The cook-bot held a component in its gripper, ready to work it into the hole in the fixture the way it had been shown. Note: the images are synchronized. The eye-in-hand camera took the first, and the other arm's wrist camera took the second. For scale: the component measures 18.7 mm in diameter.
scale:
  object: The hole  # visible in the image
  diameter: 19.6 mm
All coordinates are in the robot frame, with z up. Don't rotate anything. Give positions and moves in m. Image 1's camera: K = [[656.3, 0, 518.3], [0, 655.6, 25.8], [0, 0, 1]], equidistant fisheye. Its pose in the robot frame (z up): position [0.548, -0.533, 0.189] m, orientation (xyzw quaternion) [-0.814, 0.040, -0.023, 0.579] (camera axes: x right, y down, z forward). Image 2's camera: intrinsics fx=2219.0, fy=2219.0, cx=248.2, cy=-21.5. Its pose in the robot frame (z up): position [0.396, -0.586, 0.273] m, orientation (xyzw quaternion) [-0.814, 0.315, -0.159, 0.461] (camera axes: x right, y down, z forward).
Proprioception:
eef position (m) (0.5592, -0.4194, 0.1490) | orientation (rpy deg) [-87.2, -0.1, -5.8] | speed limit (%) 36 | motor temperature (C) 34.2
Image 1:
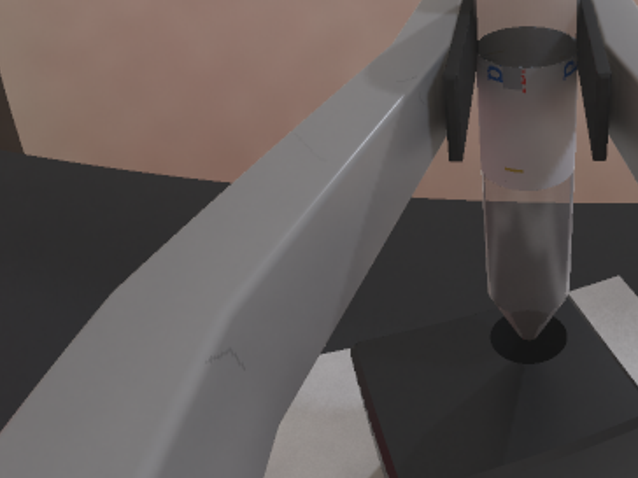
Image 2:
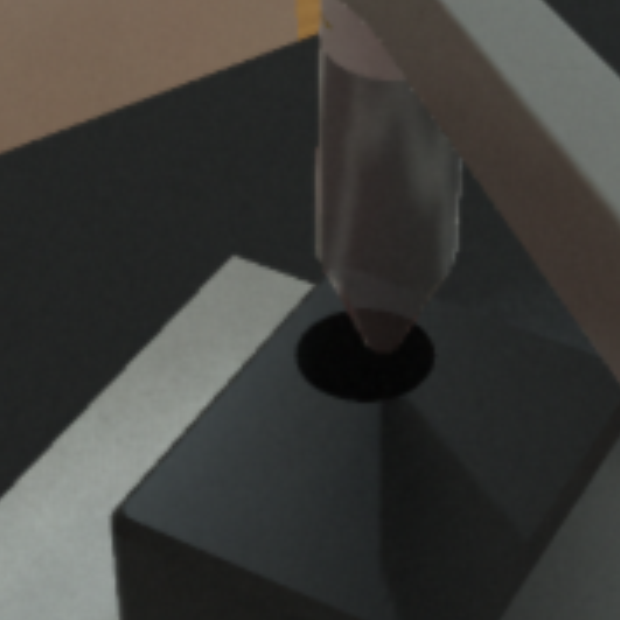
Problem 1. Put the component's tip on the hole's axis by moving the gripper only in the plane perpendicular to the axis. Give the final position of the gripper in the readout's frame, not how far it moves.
(0.5596, -0.4156, 0.1490)
